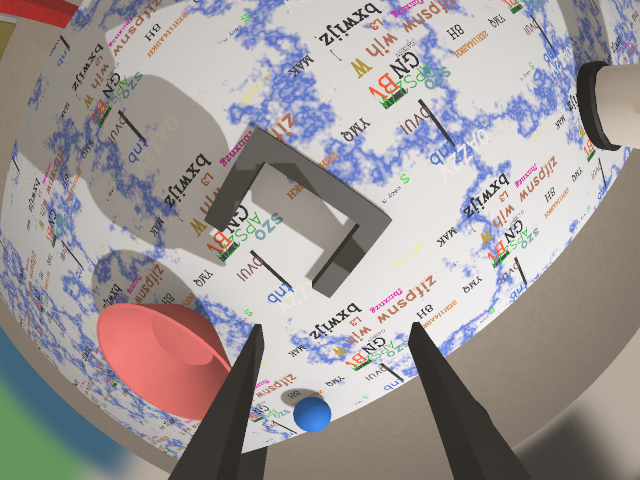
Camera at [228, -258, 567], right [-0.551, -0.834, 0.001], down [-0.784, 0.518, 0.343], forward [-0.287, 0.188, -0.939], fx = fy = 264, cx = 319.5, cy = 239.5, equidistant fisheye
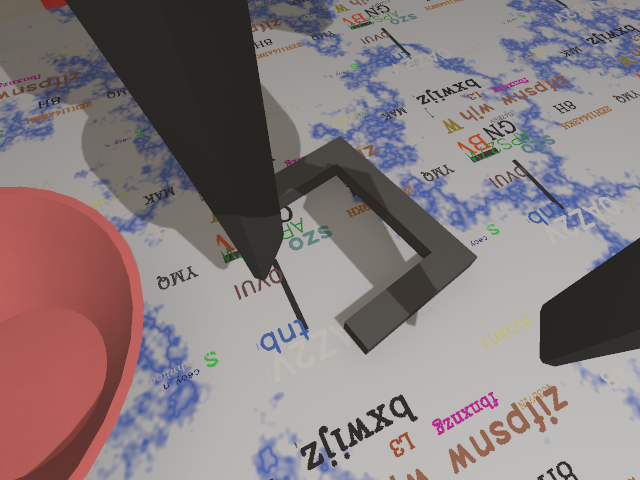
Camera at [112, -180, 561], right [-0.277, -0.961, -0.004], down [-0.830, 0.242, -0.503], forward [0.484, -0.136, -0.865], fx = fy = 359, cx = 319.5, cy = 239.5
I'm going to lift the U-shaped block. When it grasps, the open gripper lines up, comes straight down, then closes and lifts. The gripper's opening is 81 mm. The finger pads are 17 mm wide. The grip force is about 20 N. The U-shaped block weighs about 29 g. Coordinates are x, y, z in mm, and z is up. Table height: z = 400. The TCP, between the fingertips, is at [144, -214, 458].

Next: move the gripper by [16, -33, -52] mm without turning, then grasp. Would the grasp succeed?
Yes

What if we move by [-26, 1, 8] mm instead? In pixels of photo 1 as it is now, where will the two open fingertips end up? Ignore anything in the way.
[288, 374] and [427, 367]

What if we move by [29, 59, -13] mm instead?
[174, 323] and [295, 332]

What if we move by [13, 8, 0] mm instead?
[236, 324] and [387, 325]

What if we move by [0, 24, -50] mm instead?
[250, 303] and [361, 304]

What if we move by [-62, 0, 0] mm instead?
[325, 393] and [440, 383]

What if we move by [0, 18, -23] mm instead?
[248, 322] and [375, 323]

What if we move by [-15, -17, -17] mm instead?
[305, 322] and [434, 317]

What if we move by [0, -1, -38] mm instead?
[275, 296] and [396, 295]
